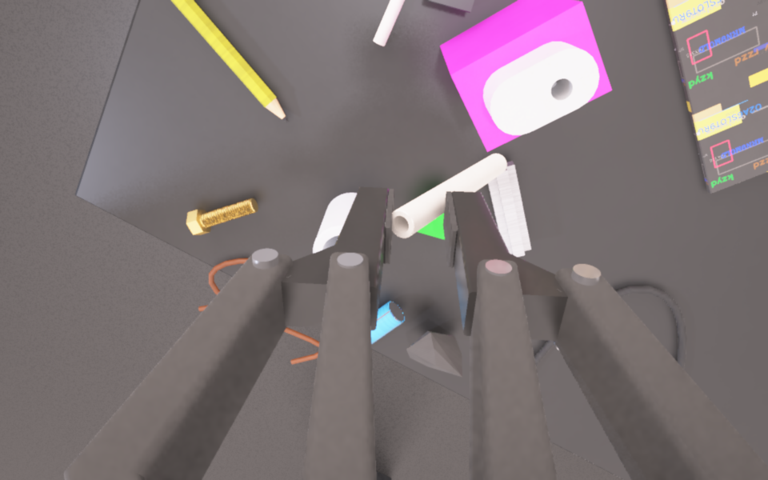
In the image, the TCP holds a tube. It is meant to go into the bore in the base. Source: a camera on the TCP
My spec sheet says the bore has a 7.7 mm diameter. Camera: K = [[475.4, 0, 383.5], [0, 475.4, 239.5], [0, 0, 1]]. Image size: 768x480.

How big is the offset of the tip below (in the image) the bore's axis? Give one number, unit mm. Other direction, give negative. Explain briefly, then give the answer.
Tip at (496, 164), bore at (561, 89)
Gap along the axis ≈ 30.8 mm
Pushed straight in, it lands at (484, 136)
Its miss has a component of 48.2 px toward the bottom of the picture
Scale that way ≈ 2.74 px/mm
Offset = 48.2 / 2.74 = 17.6 mm
Final answer: 17.6

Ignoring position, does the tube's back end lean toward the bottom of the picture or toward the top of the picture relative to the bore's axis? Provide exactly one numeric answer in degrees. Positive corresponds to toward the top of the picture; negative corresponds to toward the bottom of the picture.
3

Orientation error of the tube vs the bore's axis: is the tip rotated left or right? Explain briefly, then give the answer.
Tip at (496, 164)
50 mm back along its center line: (419, 212)
If it were straight, that would be at (529, 238)
The difference has a component of 107.4 px left
At about 4.24 px/mm, that's 107.4 / 4.24 = 25.3 mm
Its back end leans asin(25.3 / 50) = 30° that way, so its tip points right
Final answer: right
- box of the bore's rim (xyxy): [550, 78, 572, 100]
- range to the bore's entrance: 19.0 cm
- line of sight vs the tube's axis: 25 degrees
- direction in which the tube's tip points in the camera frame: [0.55, -0.36, 0.75]
